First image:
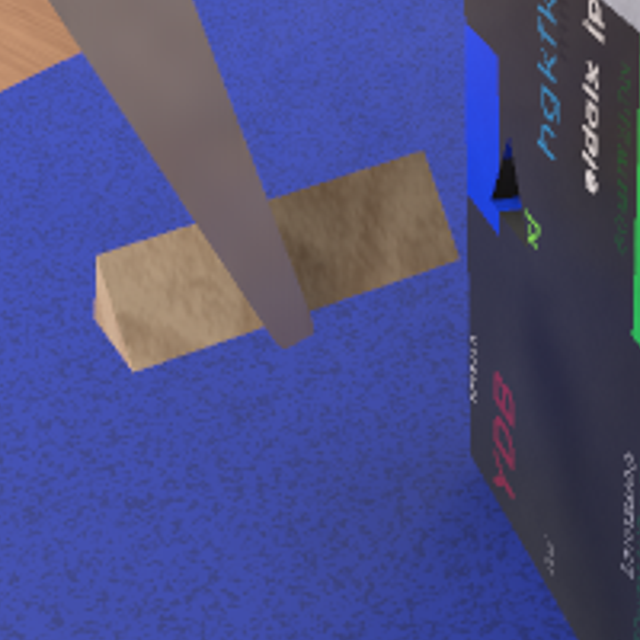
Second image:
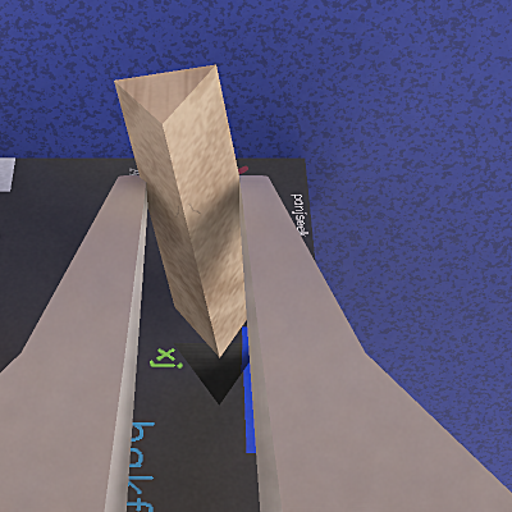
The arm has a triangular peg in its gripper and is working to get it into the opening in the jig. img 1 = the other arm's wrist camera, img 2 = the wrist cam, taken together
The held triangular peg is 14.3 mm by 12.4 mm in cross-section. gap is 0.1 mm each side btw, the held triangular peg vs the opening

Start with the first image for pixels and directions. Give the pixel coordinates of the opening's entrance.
[509, 195]

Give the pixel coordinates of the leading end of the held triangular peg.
[430, 208]

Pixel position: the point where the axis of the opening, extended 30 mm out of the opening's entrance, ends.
[280, 230]

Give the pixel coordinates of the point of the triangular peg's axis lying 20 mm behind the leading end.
[287, 255]

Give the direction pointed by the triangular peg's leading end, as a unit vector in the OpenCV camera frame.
[0.91, -0.28, 0.32]

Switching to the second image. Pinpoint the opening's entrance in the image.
[218, 363]

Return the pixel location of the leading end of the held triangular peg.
[219, 319]

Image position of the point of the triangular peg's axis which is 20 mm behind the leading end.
[195, 222]

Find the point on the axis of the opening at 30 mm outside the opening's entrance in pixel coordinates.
[221, 231]

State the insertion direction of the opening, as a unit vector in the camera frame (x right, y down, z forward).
[0.00, 0.73, 0.68]

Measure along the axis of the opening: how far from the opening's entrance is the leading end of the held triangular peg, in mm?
10.6 mm

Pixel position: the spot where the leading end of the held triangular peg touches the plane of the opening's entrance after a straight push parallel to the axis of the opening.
[218, 362]

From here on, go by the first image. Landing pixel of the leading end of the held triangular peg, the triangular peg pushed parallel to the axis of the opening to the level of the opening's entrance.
[509, 196]

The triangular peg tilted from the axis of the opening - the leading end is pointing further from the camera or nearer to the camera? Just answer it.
Further

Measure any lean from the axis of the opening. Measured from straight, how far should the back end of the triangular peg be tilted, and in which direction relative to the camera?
7.3°, away from the camera

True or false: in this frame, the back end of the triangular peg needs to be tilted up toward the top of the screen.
True

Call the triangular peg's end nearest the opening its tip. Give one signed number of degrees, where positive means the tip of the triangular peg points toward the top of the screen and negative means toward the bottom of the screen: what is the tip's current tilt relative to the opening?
9.1

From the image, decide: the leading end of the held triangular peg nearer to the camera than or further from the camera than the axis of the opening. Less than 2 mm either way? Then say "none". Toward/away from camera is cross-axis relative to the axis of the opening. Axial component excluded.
none

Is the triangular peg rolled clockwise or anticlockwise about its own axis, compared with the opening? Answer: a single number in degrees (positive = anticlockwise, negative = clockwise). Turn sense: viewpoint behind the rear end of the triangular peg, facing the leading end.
0.0

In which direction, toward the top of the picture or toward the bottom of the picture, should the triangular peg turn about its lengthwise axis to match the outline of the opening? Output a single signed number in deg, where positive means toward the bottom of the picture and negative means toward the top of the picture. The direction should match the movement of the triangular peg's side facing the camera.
0.0
